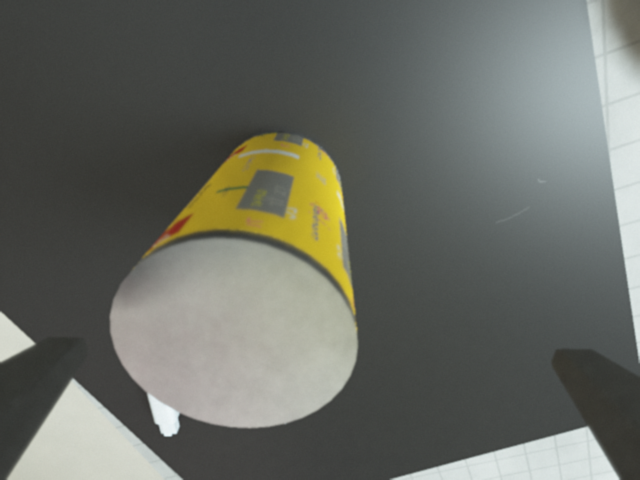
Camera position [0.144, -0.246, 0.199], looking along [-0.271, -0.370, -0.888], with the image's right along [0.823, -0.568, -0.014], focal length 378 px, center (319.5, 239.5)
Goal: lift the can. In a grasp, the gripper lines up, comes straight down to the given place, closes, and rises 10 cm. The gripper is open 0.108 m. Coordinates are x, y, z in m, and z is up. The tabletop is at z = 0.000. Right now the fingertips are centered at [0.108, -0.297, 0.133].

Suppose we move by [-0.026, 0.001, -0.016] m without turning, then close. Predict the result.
It's held firmly, and lifts cleanly.

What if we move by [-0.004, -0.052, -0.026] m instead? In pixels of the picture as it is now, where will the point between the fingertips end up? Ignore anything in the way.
[396, 396]

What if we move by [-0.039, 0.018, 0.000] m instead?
[145, 372]

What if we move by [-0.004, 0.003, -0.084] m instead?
[310, 209]

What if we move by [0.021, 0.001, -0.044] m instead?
[374, 220]
